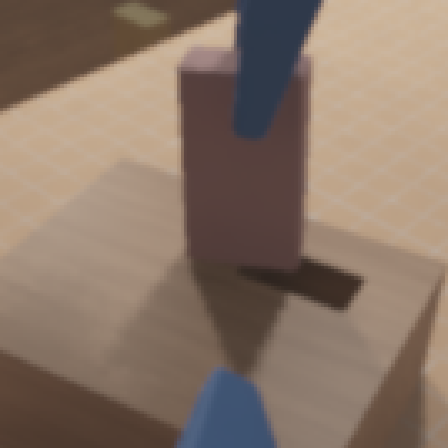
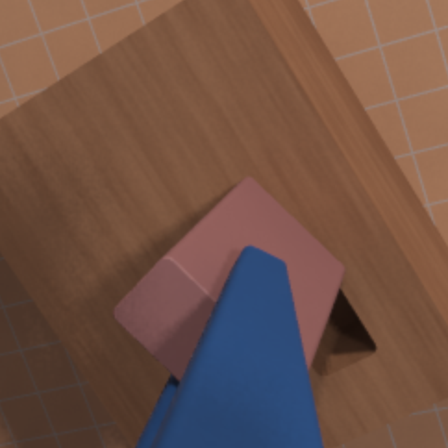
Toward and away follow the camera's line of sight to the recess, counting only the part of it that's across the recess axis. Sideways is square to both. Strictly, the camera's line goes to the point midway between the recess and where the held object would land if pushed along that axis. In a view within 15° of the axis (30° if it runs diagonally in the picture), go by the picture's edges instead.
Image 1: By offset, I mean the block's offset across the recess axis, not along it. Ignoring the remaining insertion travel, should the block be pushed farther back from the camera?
No.
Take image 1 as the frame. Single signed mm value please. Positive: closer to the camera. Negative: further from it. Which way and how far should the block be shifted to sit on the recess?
7.5
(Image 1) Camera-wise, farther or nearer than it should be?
Farther
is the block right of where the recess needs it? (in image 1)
no
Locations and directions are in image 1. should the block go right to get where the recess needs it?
yes
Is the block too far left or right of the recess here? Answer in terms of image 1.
left
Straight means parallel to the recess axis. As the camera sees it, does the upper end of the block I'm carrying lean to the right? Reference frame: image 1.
No
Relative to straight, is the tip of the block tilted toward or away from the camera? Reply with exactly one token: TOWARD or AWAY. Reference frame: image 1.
TOWARD
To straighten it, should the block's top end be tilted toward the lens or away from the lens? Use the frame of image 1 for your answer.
Toward the lens, 4 degrees.
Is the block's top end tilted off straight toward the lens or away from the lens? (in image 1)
Away from the lens, 4 degrees.
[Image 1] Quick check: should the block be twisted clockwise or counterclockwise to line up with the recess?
clockwise
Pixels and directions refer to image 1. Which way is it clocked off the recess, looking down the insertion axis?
Counterclockwise
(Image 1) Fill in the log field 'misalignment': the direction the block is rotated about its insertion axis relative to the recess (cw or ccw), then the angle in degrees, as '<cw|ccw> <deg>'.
ccw 16
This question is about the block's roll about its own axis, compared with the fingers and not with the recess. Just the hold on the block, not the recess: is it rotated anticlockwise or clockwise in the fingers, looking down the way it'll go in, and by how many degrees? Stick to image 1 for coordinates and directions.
Clockwise, 13°
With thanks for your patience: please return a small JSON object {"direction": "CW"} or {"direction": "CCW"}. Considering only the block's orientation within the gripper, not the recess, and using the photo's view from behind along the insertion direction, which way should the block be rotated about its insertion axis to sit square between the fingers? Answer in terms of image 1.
{"direction": "CCW"}
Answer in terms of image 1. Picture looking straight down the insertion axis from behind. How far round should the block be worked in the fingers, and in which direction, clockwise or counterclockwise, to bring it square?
13° counterclockwise
